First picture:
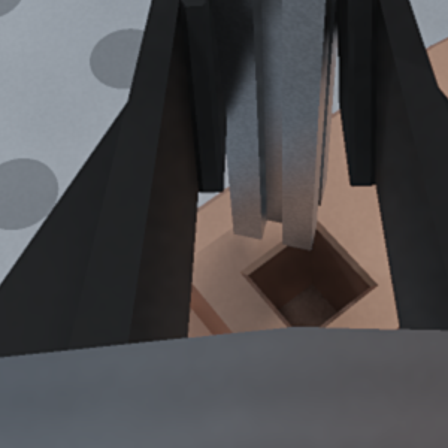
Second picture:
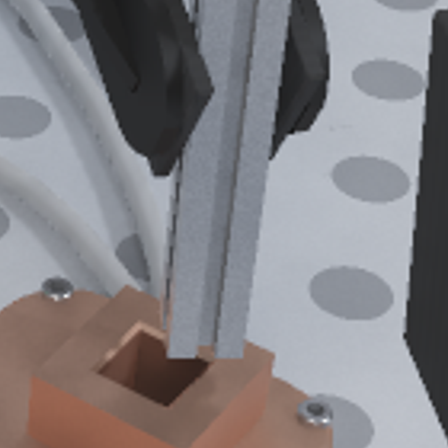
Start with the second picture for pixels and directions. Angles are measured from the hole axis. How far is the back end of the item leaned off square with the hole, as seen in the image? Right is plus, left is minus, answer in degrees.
-2°
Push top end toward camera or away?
toward
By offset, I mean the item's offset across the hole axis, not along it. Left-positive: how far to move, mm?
5.6 mm
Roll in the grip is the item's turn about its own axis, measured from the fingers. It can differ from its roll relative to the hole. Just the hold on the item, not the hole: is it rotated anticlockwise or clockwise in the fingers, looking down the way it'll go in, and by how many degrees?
Clockwise, 15°
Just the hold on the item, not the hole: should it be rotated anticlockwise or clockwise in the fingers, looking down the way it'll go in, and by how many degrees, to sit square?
Anticlockwise, 15°
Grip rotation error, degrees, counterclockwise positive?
-15°
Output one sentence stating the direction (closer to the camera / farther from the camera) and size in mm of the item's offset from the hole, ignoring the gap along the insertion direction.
The item is 3.5 mm closer to the camera.
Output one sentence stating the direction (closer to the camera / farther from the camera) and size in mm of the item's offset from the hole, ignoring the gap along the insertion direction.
The item is 3.5 mm closer to the camera.
